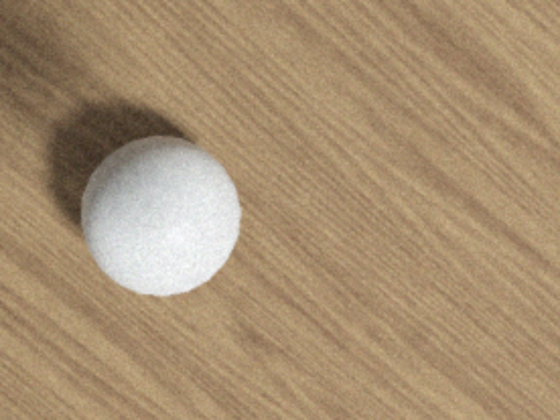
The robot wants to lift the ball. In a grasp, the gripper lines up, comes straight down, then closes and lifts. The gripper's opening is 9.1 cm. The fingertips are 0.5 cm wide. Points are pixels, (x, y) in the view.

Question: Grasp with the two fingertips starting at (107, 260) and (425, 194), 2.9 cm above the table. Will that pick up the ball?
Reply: No.
